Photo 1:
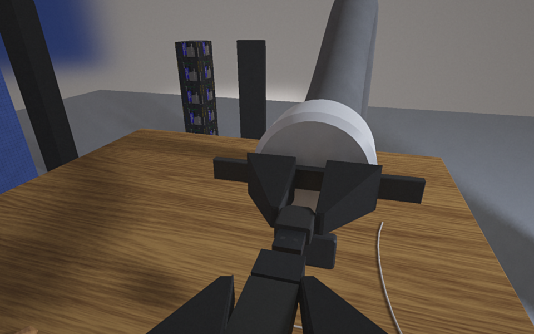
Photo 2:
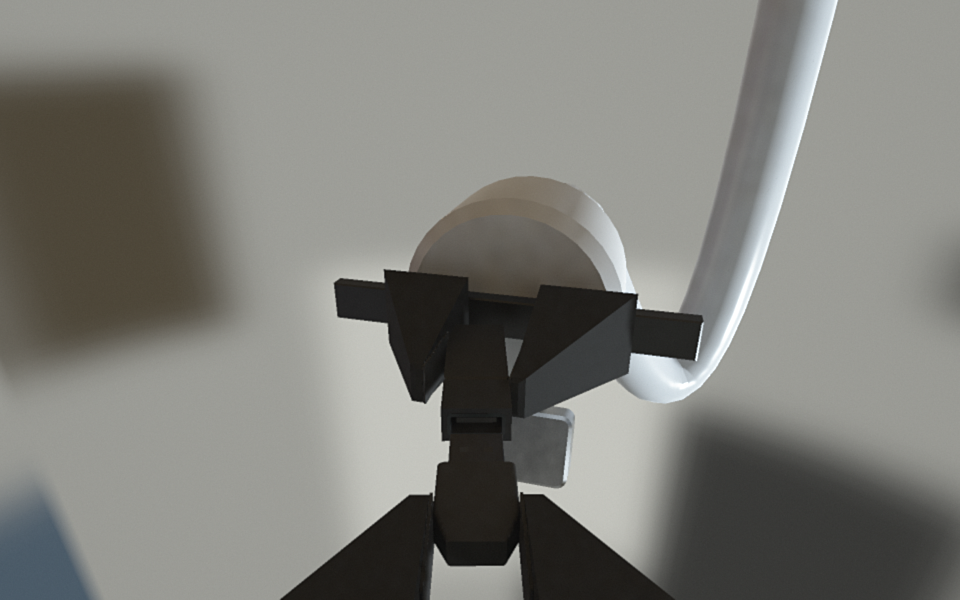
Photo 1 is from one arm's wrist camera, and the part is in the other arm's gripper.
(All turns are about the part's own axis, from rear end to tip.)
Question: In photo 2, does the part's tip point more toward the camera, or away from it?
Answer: away
